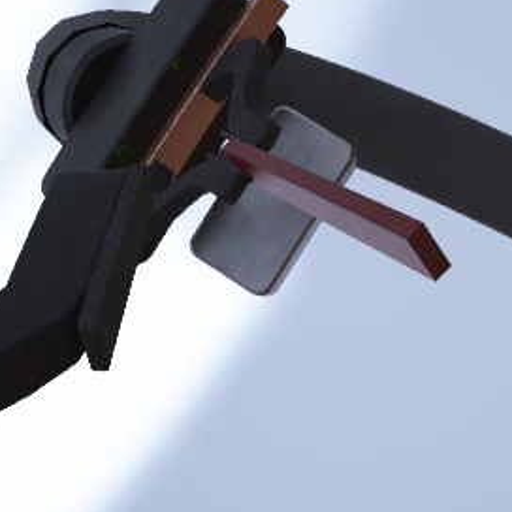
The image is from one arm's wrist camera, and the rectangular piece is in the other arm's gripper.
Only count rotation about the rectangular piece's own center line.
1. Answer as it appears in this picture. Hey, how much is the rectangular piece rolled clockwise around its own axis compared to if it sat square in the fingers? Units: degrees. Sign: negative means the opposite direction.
15
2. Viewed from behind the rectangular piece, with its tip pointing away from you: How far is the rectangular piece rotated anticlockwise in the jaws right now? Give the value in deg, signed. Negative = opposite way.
15
